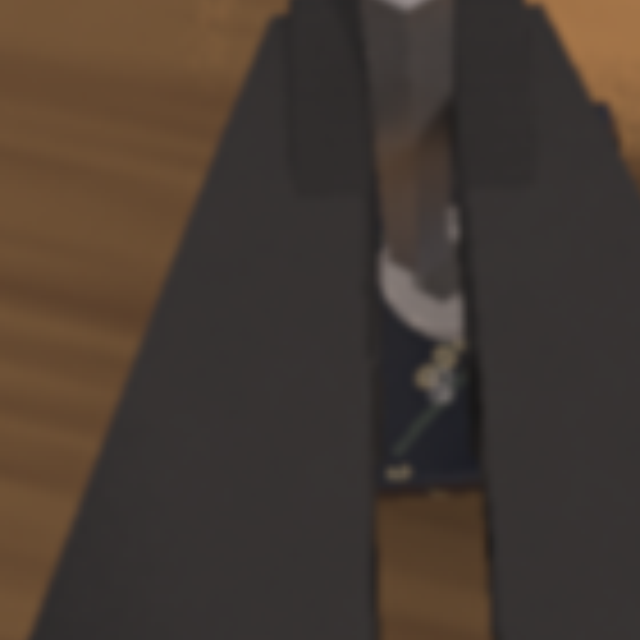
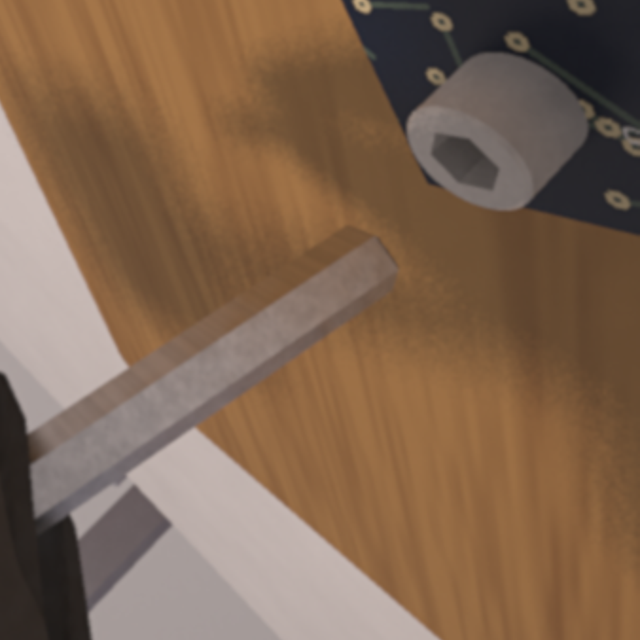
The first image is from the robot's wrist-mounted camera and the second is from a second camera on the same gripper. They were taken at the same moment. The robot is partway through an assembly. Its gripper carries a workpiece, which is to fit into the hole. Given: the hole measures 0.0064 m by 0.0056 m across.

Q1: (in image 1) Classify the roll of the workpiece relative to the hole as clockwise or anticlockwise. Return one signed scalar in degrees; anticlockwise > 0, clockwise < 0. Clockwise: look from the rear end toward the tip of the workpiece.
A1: 0
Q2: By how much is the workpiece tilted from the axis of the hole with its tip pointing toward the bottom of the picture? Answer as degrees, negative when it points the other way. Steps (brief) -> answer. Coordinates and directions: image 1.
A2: Tip at (417, 243)
50 mm back along its center line: (408, 39)
If it were straight, that would be at (285, 107)
The difference has a component of 67.4 px toward the top of the picture
At about 16.1 px/mm, that's 67.4 / 16.1 = 4.2 mm
Its rear end leans asin(4.2 / 50) = 5° that way, so its tip points toward the bottom of the picture
Answer: 5
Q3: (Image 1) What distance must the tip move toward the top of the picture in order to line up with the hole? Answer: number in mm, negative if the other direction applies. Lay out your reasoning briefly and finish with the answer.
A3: Tip at (417, 243), hole at (441, 266)
Gap along the axis ≈ 12.1 mm
Pushed straight in, it lands at (439, 266)
Its miss has a component of 0.5 px toward the top of the picture
Scale that way ≈ 11.38 px/mm
Offset = 0.5 / 11.38 = 0.0 mm
Answer: 0.0
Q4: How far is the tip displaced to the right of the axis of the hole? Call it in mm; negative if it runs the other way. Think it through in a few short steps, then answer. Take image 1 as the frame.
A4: Tip at (417, 243), hole at (441, 266)
Gap along the axis ≈ 12.1 mm
Pushed straight in, it lands at (439, 266)
Its miss has a component of 1.6 px to the left
Scale that way ≈ 11.29 px/mm
Offset = 1.6 / 11.29 = 0.1 mm
Answer: -0.1
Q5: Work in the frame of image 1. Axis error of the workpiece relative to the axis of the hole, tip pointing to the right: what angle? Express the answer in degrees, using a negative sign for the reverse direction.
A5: -8
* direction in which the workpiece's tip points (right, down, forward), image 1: [-0.02, 0.30, 0.95]
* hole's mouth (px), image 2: (463, 161)
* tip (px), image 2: (373, 254)
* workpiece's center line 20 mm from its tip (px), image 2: (174, 388)
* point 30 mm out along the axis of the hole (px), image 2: (221, 407)
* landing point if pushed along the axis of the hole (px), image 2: (463, 162)
